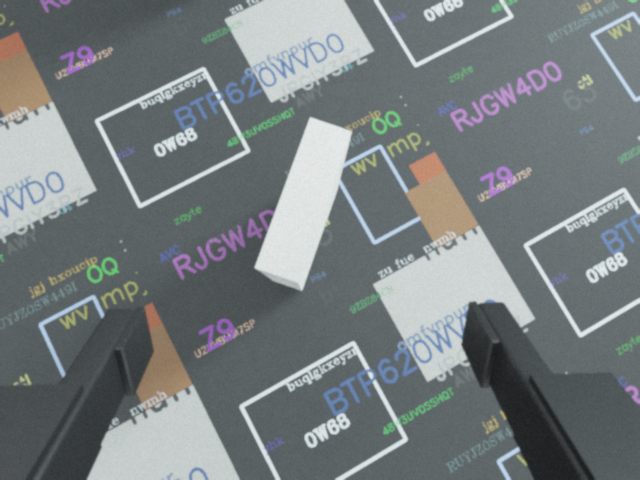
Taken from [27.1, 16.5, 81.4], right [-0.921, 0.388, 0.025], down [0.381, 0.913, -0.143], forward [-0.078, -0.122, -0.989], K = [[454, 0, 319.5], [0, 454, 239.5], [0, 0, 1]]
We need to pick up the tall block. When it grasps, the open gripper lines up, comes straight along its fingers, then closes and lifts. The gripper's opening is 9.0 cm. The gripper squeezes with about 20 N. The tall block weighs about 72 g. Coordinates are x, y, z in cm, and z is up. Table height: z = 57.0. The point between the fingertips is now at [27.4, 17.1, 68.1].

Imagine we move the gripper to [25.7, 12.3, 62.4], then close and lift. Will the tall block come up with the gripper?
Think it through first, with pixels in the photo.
Open fingertips: [195, 201] and [406, 199]
Their height above the table: 5.4 cm
Way in: clear.
The fingers overlap it by 4.3 cm from their tips.
Width at the pads: 2.7 cm
Once gripped, the pads press on it head-on.
Weight: about 72 g
Center of mass: [305, 220]
The pads can hold that.
Answer: Yes

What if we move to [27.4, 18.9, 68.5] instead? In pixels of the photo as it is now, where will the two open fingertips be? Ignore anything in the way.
[168, 392] and [497, 385]
